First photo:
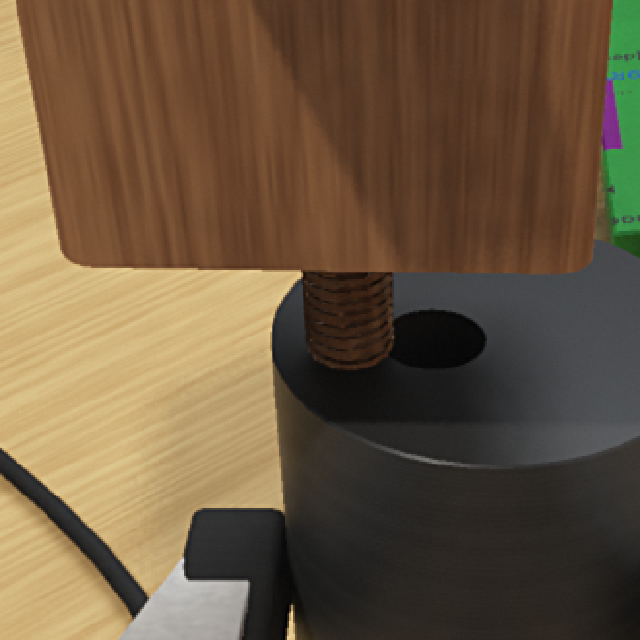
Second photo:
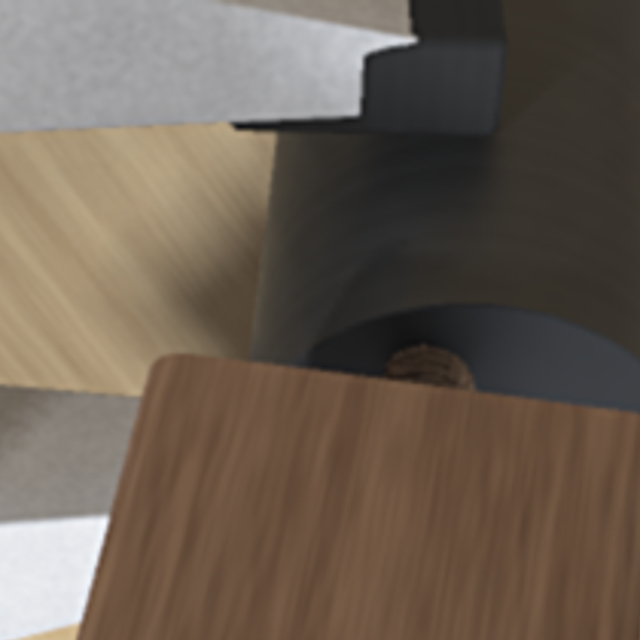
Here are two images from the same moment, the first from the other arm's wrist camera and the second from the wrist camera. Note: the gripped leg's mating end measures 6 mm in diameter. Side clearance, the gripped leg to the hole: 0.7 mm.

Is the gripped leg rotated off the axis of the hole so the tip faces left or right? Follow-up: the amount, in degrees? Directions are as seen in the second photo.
5.7 degrees right

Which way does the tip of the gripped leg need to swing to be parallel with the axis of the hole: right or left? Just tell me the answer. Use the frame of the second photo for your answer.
left

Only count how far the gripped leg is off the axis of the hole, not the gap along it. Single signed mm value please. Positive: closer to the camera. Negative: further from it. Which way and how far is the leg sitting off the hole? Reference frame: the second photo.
5.7

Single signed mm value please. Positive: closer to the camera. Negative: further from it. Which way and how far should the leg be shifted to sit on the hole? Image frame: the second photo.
-5.7

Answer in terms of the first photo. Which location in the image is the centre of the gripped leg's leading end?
(350, 343)

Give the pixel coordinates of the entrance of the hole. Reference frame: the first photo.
(433, 338)

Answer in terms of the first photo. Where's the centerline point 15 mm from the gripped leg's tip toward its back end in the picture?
(341, 152)

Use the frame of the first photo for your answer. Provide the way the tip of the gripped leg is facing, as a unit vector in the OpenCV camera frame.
[-0.05, 0.70, 0.71]

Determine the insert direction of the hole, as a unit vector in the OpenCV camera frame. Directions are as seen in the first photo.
[-0.04, 0.77, 0.64]

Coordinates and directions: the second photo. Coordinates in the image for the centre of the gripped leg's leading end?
(428, 381)

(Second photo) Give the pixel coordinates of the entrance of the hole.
(450, 442)

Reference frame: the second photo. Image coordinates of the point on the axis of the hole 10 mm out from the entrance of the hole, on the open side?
(447, 550)

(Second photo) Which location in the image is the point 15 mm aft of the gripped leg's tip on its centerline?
(396, 547)

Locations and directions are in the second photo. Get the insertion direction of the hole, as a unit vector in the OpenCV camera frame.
[0.04, -0.77, 0.64]

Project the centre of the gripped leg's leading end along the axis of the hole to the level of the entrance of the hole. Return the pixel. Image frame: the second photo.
(428, 373)

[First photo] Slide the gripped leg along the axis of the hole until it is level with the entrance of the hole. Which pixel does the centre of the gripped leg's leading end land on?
(350, 353)

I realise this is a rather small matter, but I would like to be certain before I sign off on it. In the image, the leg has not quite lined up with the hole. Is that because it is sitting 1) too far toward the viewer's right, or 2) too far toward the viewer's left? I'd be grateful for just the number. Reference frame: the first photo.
2

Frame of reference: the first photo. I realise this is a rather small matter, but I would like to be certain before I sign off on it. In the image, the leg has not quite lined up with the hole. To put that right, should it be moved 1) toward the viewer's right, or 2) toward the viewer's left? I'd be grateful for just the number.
1
